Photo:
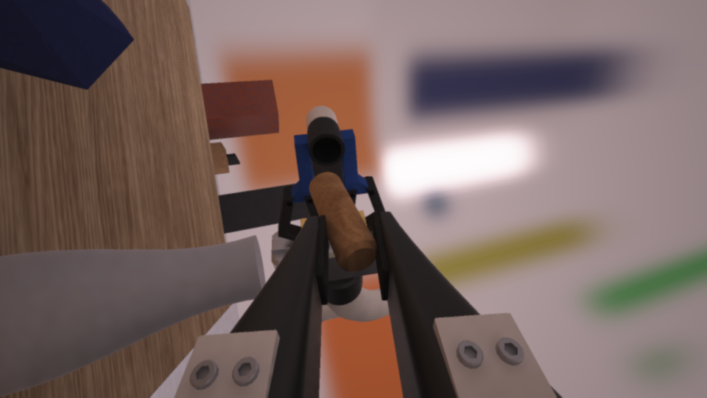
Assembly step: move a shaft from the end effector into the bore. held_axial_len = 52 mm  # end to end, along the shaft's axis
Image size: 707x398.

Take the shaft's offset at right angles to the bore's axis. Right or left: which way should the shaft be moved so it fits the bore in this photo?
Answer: right
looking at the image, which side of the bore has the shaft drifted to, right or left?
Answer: left
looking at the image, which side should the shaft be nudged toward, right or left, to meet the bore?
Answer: right
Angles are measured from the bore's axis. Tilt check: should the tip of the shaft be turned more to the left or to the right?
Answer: right
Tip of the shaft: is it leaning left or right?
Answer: Left.
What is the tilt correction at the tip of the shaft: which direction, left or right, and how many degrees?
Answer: Right, 10°
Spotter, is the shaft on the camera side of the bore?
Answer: No
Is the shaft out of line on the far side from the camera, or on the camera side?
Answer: On the far side from the camera, 2.1 mm.
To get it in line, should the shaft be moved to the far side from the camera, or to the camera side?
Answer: To the camera side, 2.1 mm.
